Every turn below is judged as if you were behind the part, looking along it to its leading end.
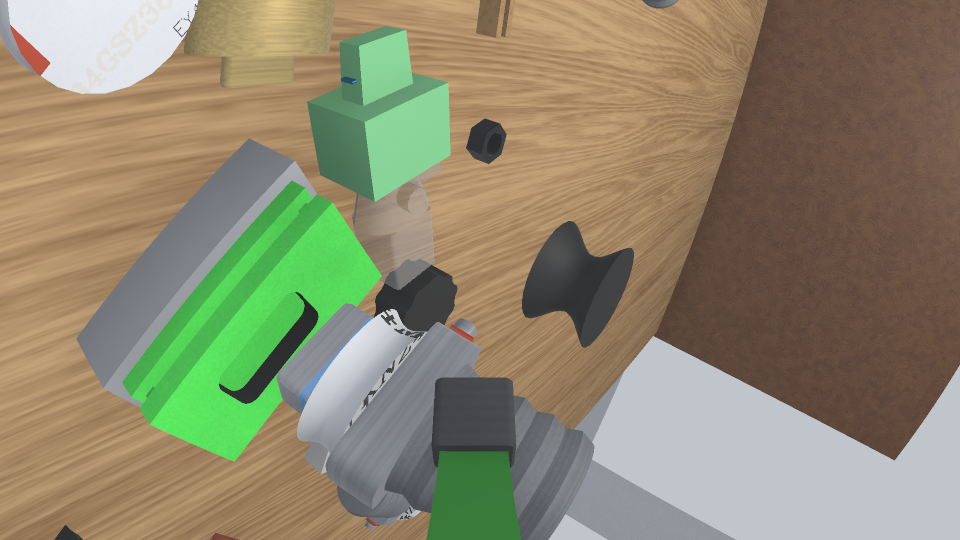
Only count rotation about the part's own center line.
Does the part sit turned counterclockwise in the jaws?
Yes
